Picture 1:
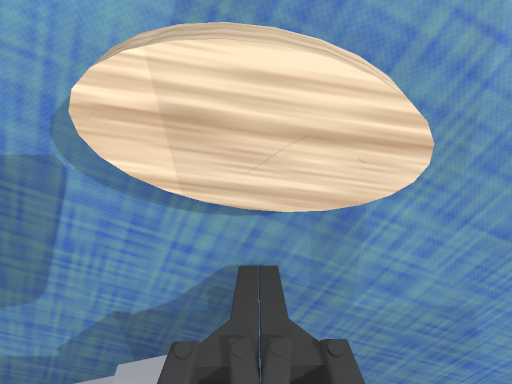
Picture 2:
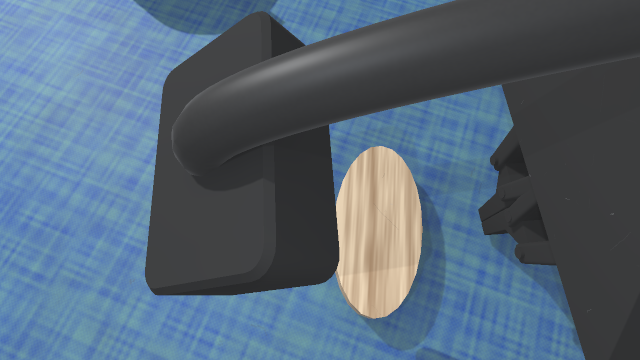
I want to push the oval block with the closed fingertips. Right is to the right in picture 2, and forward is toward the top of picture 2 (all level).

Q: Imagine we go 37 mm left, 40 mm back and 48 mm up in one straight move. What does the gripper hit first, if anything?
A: Nothing
